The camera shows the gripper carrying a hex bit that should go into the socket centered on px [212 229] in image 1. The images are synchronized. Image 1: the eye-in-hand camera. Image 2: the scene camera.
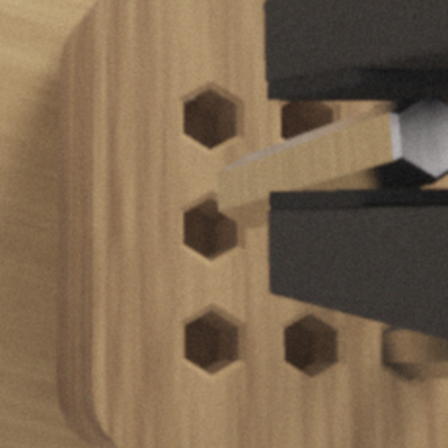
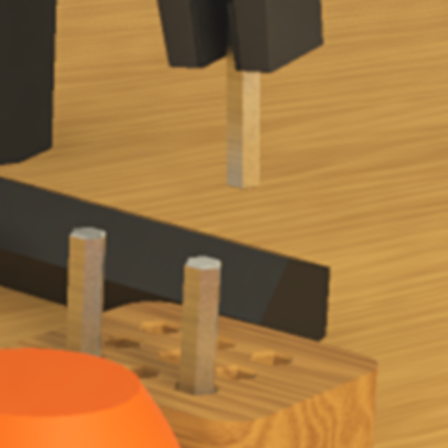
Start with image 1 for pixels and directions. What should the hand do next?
Tilt the hex bit's back end 5 degrees toward the camera, pivoting on its leading end. Turn it 3 degrees clockwise, as seen from its back end. Move the hex bit 2.6 mm down in the image and 6.1 mm away from the camera. Then slide it straight in.
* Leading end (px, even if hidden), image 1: (245, 192)
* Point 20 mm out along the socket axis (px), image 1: (267, 210)
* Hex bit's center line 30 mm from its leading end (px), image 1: (400, 145)
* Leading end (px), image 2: (243, 184)
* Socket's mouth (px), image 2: (215, 342)
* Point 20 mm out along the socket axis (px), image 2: (220, 249)
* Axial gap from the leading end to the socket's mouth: 32.4 mm
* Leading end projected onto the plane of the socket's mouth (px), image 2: (235, 335)
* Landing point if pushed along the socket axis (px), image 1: (160, 225)
